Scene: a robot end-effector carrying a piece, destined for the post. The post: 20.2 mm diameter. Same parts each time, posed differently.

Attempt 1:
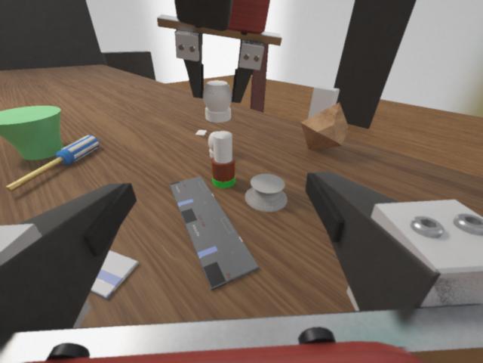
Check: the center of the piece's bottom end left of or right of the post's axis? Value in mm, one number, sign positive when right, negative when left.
-3.8
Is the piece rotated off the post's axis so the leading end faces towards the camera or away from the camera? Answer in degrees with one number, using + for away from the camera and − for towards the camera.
+3
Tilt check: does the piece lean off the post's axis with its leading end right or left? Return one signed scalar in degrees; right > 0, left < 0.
0
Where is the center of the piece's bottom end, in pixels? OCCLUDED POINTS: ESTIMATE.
(218, 117)
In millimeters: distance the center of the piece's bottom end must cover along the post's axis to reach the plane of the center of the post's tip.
18.1 mm

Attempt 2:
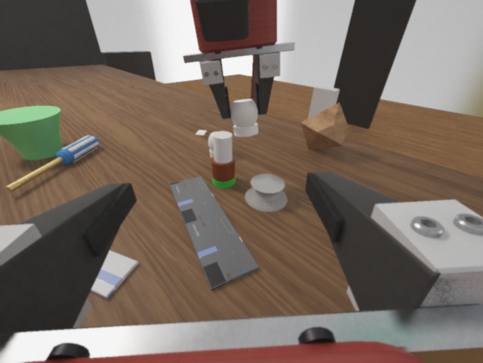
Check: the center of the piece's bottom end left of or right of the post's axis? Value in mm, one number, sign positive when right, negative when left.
+24.8
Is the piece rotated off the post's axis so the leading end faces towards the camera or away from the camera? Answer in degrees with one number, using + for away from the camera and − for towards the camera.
-8
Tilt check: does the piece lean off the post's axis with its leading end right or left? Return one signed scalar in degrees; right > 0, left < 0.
+7
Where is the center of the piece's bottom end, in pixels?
(246, 133)
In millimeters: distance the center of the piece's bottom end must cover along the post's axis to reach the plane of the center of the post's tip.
2.5 mm

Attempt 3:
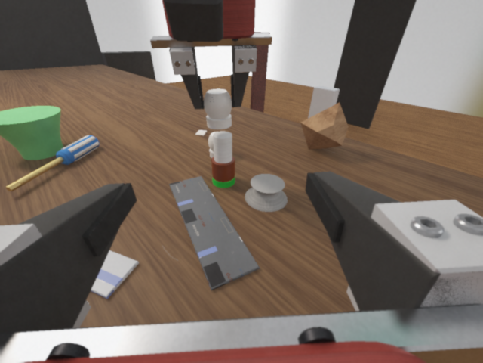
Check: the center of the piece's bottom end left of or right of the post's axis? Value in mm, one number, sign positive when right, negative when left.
-2.8
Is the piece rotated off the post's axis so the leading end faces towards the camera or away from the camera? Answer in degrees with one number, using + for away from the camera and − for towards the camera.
+1
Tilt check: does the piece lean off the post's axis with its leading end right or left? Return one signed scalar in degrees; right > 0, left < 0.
+2
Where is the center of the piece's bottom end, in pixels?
(219, 125)
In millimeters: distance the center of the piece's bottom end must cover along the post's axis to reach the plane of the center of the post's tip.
10.8 mm

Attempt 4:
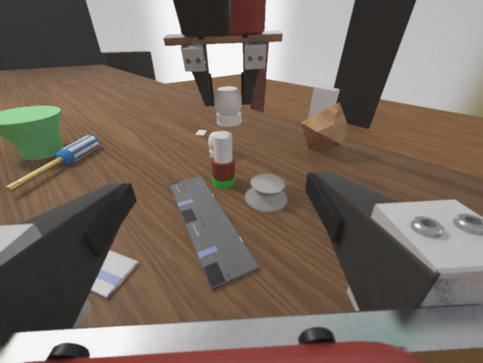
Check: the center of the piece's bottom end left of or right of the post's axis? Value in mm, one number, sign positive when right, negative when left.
+7.2
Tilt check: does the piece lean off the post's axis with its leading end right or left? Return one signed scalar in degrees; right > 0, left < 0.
+3
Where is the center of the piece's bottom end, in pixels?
(229, 122)
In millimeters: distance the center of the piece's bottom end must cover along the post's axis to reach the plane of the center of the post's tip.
12.4 mm

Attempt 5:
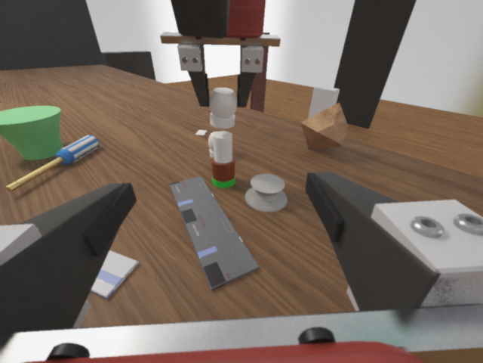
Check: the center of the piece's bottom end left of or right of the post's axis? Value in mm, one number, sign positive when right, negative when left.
+0.1
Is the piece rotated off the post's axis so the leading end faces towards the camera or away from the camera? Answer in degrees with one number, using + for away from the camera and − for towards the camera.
+4
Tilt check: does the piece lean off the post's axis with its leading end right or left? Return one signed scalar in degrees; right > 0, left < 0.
-4
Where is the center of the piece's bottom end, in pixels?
(222, 123)
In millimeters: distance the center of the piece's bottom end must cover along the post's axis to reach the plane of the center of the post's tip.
11.5 mm
